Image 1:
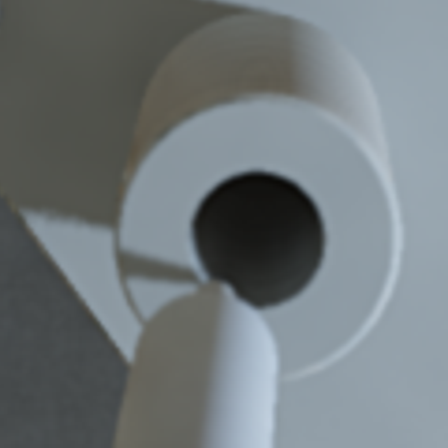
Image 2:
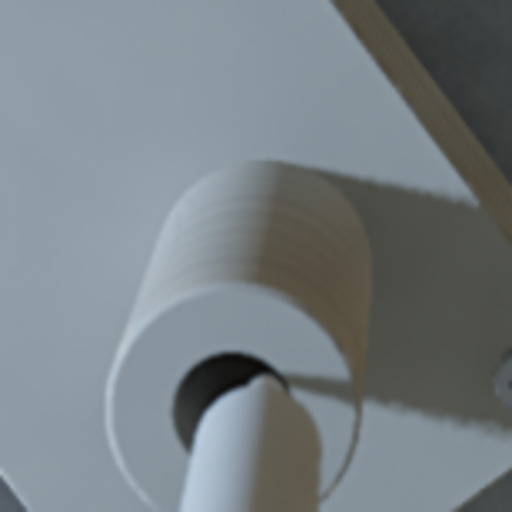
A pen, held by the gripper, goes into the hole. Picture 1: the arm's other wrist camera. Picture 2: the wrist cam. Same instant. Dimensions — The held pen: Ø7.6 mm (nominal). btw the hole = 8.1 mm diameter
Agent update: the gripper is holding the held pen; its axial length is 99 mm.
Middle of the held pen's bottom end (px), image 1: (216, 281)
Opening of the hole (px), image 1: (257, 239)
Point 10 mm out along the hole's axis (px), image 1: (256, 278)
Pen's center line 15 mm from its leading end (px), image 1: (205, 357)
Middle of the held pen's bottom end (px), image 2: (269, 376)
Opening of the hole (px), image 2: (232, 412)
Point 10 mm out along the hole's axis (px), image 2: (221, 465)
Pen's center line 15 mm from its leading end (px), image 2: (259, 445)
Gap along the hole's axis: 0.2 mm
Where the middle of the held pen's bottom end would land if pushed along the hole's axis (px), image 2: (269, 376)
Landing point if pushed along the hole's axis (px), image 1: (216, 281)

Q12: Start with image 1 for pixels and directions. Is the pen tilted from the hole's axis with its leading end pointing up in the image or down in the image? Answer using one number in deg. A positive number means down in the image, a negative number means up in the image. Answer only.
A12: -2

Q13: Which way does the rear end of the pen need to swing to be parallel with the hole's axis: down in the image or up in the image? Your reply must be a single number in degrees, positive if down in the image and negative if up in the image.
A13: -2

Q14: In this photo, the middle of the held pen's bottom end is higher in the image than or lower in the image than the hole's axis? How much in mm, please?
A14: 2.4 mm lower

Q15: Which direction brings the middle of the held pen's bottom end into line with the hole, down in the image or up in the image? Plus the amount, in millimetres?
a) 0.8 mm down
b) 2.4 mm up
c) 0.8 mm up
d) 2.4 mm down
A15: b

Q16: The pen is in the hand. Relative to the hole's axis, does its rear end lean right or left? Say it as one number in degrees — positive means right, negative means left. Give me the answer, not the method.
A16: -1

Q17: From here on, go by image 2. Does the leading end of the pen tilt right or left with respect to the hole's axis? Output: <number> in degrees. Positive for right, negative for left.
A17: -1
